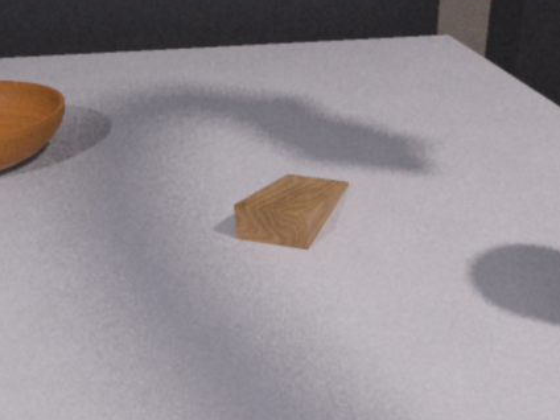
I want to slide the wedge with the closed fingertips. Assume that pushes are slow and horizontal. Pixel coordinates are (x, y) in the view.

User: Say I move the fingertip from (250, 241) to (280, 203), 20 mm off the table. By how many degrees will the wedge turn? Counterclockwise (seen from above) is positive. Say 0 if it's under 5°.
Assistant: 0

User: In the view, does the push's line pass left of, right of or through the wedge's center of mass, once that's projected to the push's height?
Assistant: Through it

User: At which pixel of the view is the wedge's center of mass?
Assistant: (290, 207)
